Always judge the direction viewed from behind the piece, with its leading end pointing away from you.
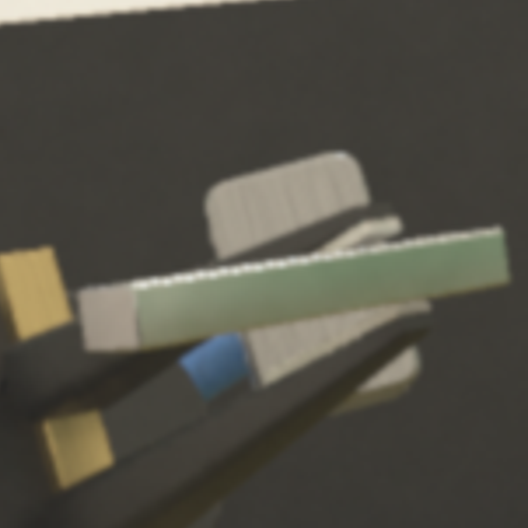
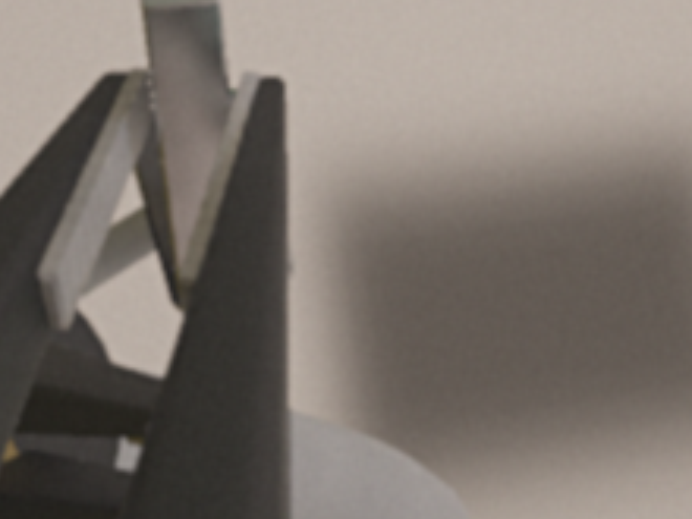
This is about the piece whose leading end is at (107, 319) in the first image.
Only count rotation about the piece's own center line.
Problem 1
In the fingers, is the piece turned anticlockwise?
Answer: yes
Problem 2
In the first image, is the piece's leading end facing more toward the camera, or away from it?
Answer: toward
